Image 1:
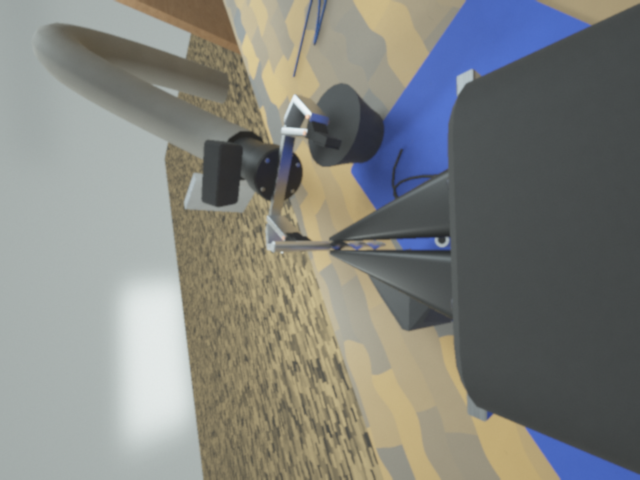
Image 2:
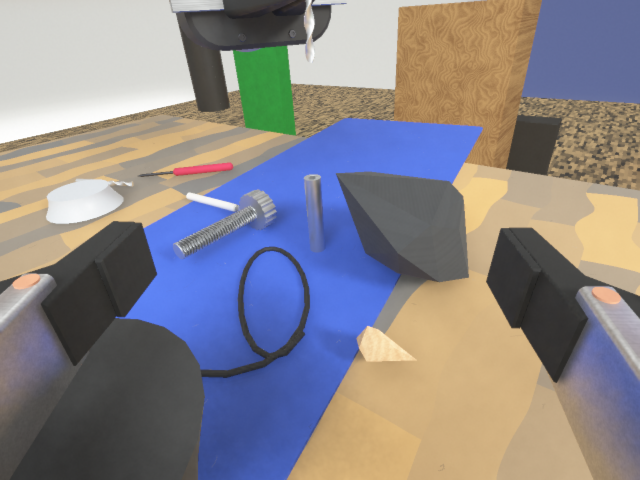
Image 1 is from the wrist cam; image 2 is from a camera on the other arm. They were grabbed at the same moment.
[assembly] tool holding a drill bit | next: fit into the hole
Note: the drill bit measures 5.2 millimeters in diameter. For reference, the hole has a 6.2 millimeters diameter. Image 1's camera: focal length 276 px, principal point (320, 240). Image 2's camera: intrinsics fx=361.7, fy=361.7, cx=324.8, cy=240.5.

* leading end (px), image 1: (382, 244)
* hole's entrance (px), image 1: (441, 239)
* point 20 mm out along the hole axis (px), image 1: (426, 239)
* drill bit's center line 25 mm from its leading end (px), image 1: (349, 245)
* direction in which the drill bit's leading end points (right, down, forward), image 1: [0.86, 0.00, 0.51]
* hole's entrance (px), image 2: (312, 177)
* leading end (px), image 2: (310, 61)
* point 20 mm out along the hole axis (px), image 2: (309, 145)
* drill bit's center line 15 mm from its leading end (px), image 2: (309, 28)
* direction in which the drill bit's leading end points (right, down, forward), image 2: [0.00, 0.78, 0.62]
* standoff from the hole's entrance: 63.8 mm
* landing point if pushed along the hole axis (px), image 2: (318, 177)
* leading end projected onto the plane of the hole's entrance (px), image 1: (438, 243)
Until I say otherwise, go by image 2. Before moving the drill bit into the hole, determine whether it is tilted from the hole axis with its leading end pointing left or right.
left
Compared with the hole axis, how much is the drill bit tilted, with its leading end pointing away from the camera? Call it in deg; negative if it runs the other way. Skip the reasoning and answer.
7.0
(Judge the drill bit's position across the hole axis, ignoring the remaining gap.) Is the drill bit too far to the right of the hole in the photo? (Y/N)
Y
